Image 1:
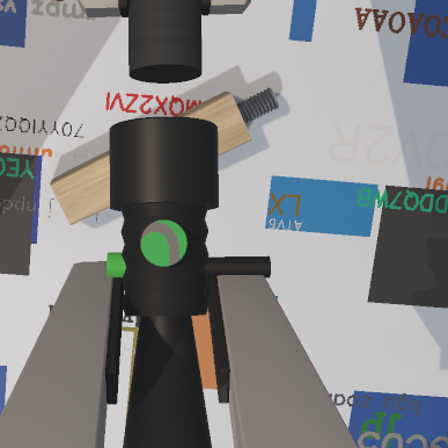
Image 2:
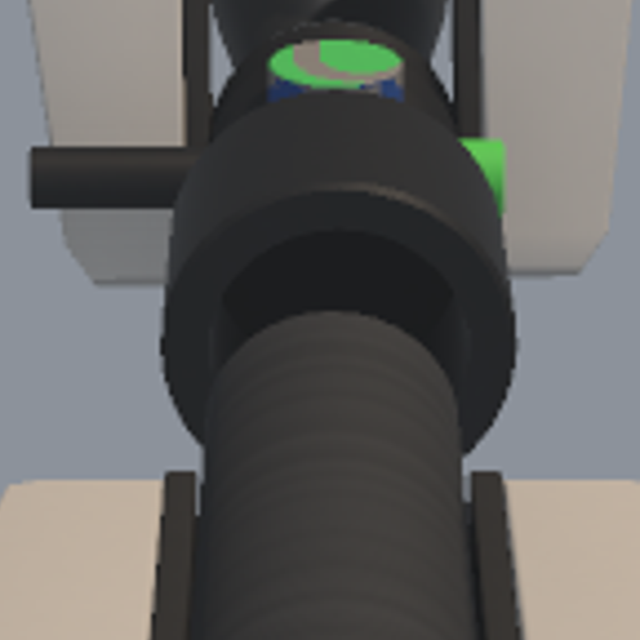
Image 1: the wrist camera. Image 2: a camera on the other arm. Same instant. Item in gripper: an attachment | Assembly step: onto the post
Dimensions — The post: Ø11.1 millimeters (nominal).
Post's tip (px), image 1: (165, 74)
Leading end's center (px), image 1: (163, 127)
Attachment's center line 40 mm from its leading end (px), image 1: (166, 392)
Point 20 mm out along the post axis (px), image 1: (166, 205)
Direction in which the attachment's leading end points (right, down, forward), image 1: [-0.01, -1.00, 0.03]
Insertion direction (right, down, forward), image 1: [-0.01, -1.00, 0.02]
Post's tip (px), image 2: (331, 427)
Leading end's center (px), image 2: (338, 350)
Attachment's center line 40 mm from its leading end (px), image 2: (331, 56)
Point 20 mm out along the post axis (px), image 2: (329, 249)
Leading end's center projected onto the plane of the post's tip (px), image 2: (340, 427)
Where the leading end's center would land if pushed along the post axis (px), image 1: (162, 74)
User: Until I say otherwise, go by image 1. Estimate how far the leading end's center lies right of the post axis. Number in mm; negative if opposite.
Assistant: -0.4
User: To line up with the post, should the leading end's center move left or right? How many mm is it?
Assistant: Right, 0.4 mm
